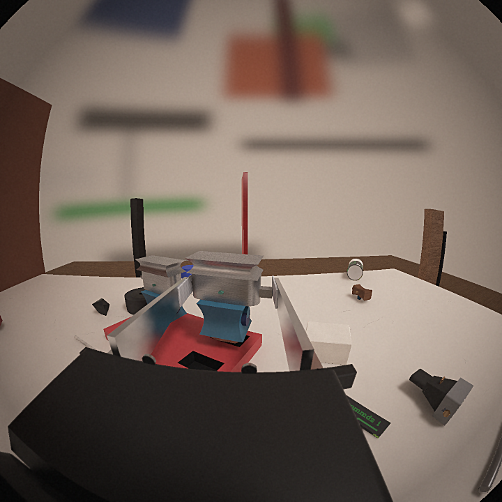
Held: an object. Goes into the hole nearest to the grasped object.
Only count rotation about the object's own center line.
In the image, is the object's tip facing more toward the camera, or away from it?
away
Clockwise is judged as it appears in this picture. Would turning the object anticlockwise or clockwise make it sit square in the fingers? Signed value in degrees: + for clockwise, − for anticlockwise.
-12
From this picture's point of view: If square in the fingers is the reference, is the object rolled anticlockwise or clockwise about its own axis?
clockwise
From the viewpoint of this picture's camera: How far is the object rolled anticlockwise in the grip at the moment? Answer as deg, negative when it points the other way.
-12
